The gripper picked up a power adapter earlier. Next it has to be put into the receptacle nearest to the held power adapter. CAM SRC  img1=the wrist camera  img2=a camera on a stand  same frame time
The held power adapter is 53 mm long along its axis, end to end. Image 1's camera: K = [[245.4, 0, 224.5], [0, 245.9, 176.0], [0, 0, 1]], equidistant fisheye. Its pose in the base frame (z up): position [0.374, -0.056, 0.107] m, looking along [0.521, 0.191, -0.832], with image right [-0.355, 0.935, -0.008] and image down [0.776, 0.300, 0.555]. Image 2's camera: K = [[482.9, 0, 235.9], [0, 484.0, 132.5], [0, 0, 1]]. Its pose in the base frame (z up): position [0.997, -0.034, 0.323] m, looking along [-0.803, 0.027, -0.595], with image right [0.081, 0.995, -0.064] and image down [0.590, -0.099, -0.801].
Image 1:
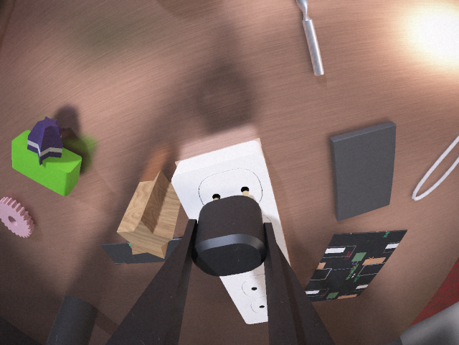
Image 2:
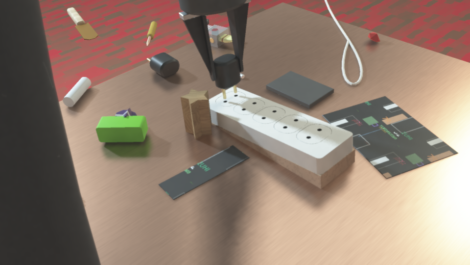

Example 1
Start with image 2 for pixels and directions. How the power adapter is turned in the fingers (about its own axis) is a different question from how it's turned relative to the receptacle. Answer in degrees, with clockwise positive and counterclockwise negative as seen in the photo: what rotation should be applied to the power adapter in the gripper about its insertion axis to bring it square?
+19.0°
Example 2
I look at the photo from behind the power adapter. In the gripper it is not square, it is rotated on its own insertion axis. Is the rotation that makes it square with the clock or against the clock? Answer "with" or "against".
with
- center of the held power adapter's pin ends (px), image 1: (230, 196)
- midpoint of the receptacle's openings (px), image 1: (230, 193)
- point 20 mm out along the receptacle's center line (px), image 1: (230, 212)
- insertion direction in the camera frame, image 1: [0.03, -0.48, 0.87]
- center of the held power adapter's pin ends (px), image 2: (230, 95)
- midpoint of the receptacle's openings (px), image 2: (230, 98)
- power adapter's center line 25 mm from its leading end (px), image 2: (227, 78)
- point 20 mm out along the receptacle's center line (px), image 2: (228, 85)
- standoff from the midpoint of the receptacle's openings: 4.3 mm
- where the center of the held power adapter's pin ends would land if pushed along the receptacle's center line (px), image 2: (230, 98)
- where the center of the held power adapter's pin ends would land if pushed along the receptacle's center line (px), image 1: (231, 193)
